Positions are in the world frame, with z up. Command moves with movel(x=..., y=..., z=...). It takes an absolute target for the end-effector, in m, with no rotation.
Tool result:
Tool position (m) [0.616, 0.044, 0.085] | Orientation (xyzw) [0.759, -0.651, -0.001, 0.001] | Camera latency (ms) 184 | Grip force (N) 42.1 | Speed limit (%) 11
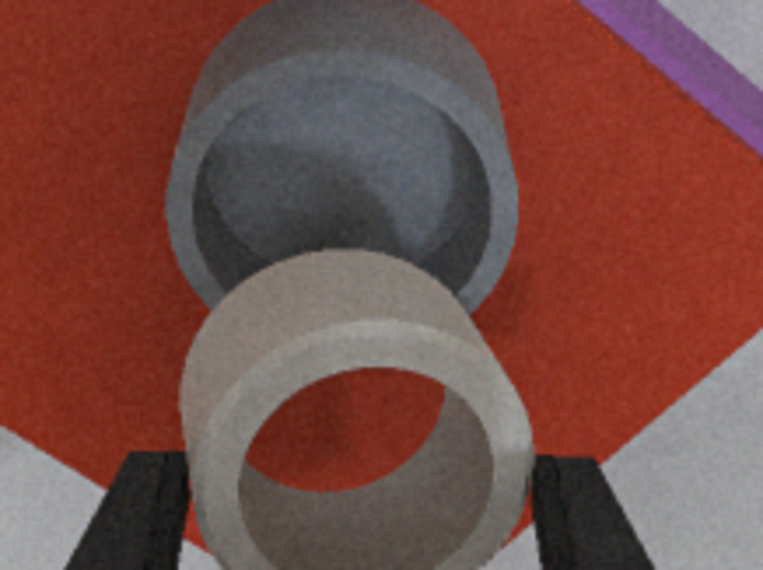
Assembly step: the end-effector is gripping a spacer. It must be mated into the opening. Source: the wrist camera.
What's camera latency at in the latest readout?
184 ms
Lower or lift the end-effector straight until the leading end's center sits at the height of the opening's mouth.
movel(x=0.616, y=0.044, z=0.067)
